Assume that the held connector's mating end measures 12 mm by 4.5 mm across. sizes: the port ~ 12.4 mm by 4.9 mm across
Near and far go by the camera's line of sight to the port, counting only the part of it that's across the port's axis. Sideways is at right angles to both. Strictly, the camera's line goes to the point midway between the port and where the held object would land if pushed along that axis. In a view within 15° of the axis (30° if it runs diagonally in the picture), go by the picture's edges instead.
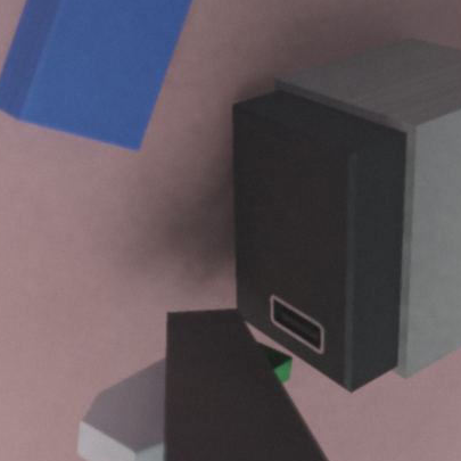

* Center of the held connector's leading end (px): (263, 354)
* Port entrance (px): (296, 323)
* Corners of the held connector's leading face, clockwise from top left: (236, 331), (293, 356), (290, 379), (234, 353)
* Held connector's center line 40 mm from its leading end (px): (123, 442)
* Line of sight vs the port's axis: 54.3°
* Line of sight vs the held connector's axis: 37.8°
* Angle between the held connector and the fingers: 42.3°
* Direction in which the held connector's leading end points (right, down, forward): [0.65, -0.07, 0.76]
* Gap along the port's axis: 0.0080 m
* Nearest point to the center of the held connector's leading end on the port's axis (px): (264, 339)
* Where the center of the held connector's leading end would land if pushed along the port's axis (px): (295, 338)

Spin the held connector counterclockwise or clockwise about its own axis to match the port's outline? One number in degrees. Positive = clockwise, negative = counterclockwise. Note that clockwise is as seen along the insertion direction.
0.0

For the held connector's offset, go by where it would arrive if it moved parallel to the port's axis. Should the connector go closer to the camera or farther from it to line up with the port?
Closer

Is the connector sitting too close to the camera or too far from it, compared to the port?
Too far

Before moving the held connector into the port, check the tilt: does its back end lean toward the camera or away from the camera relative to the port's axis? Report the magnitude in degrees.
Toward, 19.3°

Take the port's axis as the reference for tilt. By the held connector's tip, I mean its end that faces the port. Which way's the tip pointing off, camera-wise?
Away from the camera.
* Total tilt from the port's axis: 19.5°
